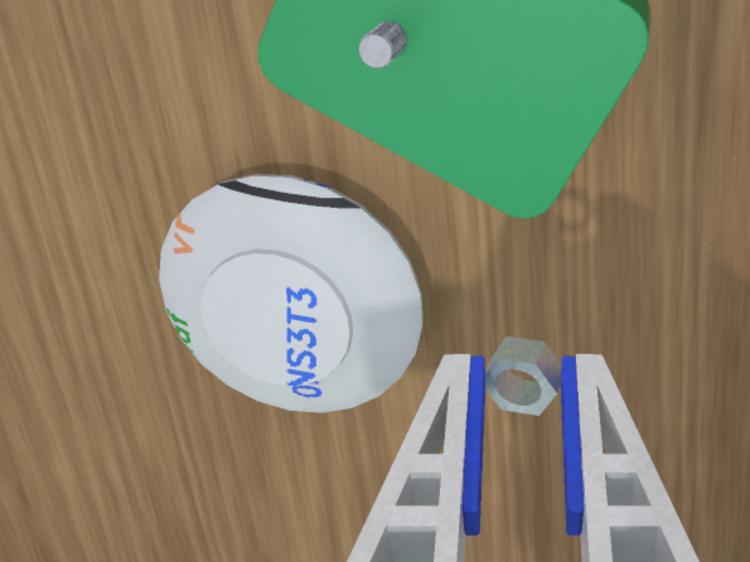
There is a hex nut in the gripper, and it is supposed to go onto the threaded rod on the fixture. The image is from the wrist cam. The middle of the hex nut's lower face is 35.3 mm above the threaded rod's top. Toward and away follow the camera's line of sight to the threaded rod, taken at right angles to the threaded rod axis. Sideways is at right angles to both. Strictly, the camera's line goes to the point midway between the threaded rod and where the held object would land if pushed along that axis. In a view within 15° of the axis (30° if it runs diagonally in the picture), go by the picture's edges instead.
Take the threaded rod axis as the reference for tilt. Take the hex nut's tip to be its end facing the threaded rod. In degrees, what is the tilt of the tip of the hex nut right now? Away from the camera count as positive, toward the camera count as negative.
-11.2°
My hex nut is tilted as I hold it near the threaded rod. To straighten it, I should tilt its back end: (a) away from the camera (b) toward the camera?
b
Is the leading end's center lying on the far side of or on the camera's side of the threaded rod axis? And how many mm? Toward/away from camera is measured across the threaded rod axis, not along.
far side, 17.4 mm
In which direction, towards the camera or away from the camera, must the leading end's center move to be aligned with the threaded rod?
towards
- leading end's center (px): [527, 363]
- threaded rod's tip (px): [375, 51]
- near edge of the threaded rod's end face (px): [382, 36]
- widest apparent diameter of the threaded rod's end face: 36 px
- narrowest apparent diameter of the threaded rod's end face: 32 px
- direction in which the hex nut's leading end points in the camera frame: [0.27, -0.55, 0.79]
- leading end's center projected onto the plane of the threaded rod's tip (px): [552, 251]
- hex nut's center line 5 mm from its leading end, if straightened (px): [523, 383]
